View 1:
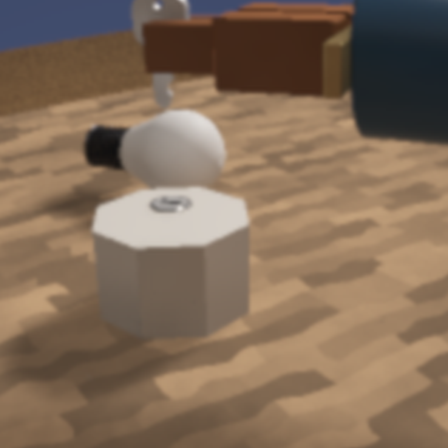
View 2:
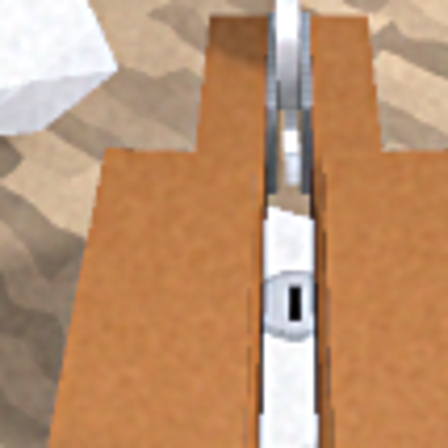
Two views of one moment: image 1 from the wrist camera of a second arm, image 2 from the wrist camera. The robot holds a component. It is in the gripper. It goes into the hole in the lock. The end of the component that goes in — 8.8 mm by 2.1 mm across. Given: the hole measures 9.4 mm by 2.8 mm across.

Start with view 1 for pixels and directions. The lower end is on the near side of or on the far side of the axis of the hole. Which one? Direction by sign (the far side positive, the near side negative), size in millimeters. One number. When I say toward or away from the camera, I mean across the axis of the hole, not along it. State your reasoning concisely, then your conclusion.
View 1: lower end at (165, 107), hole at (170, 202)
View 2: lower end at (292, 178), hole at (295, 302)
Let g be the gap along the axis, d the offset away from view 1's camera, and s the offset to the right in view 1
s ≈ 0.2 mm
In view 1 it looks 38.5 mm out along the axis: 0.93 g + 0.36 d = 38.5
In view 2 it looks 0.2 mm across the axis (right is positive): 0.92 d + 0.39 s = 0.2
Solving: g = 41.3 mm, d = 0.1 mm
So: 0.1
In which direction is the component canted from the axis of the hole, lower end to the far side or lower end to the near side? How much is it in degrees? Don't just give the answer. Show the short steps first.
If it were straight, the component would be seen about 75° from end-on
It's seen about 75° from end-on
Its top leans 75 - 75 = 0°
So: 0°
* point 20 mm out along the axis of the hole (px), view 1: (168, 157)
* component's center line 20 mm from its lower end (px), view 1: (163, 59)
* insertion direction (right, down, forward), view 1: [0.06, 0.87, 0.48]
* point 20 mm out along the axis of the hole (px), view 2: (293, 247)
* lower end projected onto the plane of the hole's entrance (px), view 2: (296, 303)
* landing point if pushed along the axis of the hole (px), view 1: (171, 202)
